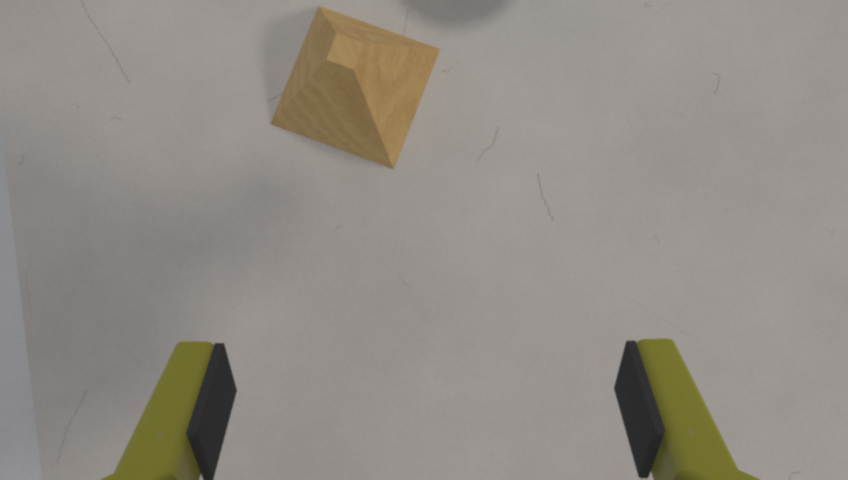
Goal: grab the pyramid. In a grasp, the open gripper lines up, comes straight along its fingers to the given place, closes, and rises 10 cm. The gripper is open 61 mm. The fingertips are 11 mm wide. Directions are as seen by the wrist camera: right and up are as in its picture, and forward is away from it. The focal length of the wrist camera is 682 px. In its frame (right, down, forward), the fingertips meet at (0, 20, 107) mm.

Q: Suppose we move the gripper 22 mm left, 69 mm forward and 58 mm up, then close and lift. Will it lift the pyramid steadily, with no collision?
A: No

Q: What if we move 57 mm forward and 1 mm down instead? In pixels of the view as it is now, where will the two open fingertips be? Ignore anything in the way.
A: (299, 328) and (552, 326)

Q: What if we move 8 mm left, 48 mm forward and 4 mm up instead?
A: (254, 308) and (522, 306)
